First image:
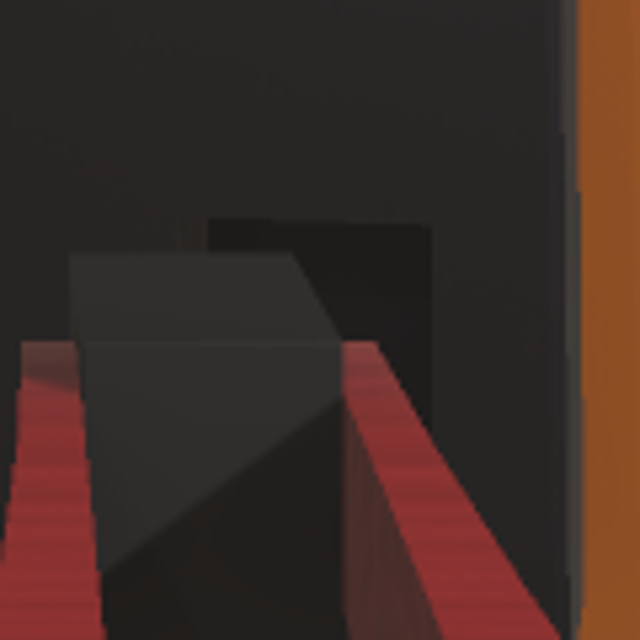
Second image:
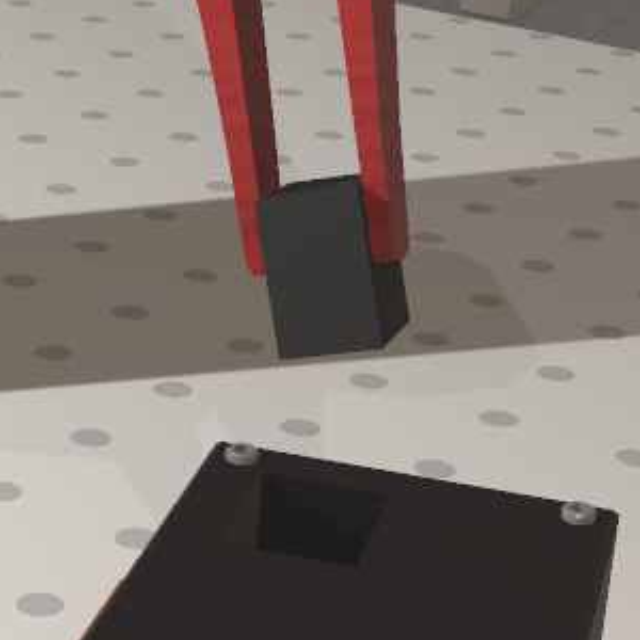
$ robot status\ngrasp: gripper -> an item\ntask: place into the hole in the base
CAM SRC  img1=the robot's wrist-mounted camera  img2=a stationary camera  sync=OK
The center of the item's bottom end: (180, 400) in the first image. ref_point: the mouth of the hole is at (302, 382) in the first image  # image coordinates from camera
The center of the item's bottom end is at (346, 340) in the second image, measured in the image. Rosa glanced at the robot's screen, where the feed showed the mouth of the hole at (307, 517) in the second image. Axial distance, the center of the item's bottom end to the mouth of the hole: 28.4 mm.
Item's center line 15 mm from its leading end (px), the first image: (201, 477)
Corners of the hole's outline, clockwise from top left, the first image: (177, 216), (432, 225), (433, 557), (173, 537)
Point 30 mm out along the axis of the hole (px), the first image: (231, 437)
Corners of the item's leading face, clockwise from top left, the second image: (279, 360), (312, 332), (410, 321), (382, 349)
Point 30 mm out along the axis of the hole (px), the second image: (324, 321)
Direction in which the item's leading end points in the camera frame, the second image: [0.16, 0.98, 0.14]
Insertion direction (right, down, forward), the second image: [-0.07, 0.93, 0.36]
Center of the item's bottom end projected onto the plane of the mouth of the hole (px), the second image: (328, 527)
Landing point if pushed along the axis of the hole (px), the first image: (254, 355)
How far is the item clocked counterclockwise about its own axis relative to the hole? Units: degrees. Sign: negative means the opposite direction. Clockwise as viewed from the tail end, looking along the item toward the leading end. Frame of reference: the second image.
0
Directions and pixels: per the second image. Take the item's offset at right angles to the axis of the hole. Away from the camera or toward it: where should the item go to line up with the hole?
Away from it
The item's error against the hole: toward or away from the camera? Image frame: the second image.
Toward
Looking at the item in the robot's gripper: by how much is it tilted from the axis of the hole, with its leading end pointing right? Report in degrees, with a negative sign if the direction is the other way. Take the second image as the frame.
14
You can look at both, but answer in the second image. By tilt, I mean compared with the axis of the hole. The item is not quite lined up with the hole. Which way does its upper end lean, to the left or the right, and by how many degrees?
To the left, 14°
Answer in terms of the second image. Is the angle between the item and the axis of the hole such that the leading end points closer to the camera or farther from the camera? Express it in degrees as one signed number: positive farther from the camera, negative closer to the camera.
-12
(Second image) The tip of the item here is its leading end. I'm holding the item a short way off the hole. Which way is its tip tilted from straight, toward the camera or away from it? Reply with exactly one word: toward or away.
toward
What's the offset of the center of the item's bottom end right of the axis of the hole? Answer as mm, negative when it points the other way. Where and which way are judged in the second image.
3.2
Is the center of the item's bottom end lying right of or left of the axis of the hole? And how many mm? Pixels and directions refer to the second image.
3.2 mm right
